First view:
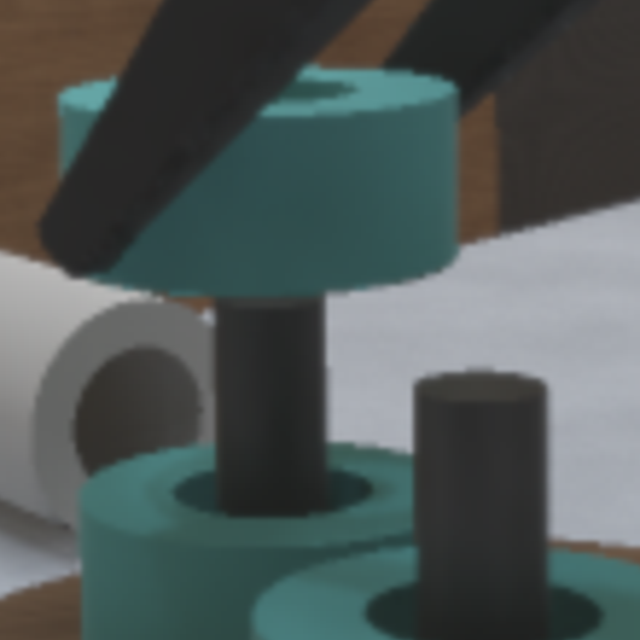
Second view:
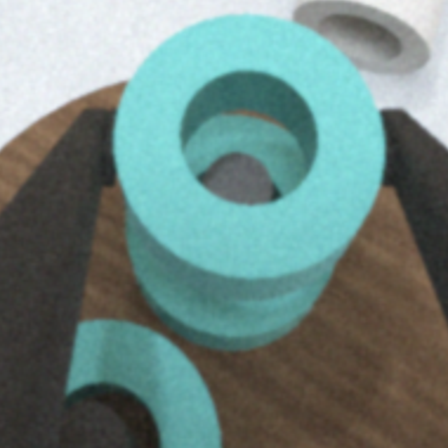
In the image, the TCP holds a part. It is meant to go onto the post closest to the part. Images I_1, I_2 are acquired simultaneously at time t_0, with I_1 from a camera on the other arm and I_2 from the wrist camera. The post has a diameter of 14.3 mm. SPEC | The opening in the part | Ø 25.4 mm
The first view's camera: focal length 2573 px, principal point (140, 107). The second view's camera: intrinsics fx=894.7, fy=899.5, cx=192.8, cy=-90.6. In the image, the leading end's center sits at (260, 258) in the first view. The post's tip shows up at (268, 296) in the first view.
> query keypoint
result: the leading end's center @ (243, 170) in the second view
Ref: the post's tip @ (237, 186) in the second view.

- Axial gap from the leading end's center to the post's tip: 4.5 mm
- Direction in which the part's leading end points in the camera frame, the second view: [0.00, 0.55, 0.84]
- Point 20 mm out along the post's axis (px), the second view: (241, 154)
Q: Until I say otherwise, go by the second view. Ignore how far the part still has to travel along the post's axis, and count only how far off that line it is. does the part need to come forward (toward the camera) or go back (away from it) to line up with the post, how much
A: forward, 2.0 mm
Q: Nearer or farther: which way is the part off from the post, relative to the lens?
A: Farther
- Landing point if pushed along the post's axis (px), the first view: (261, 293)
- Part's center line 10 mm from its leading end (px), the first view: (258, 179)
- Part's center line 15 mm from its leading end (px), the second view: (247, 146)
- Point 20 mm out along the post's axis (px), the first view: (264, 138)
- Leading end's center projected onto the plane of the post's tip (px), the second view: (242, 177)
